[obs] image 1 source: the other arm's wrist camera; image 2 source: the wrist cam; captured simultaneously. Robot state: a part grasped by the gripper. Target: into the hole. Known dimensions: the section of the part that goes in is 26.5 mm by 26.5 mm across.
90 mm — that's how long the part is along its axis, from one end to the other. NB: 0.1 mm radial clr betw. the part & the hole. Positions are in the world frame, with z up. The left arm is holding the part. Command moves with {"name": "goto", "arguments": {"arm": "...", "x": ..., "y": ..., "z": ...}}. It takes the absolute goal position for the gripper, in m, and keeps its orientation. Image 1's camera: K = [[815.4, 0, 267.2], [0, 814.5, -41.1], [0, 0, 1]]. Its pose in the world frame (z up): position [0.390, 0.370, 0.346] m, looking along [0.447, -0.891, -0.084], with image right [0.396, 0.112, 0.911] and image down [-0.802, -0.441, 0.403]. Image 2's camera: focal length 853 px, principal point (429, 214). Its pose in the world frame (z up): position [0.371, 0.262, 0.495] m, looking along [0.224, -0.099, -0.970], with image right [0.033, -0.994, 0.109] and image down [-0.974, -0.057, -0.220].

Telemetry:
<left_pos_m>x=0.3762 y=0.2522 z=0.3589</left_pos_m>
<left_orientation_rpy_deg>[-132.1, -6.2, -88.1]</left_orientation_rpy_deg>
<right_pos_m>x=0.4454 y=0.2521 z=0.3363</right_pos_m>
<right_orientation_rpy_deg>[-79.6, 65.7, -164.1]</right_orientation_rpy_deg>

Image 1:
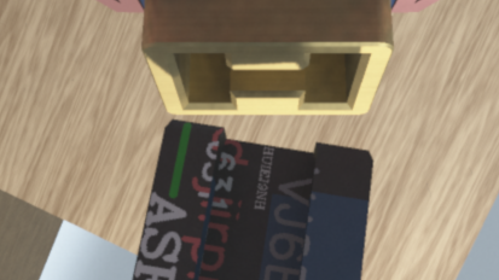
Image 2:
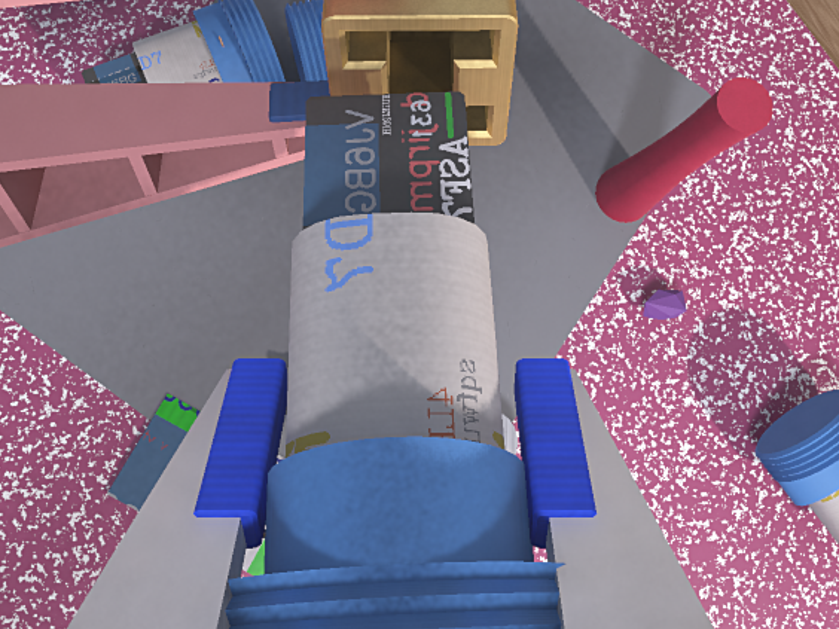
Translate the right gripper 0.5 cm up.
{"name": "goto", "arguments": {"arm": "right", "x": 0.4454, "y": 0.2521, "z": 0.3413}}
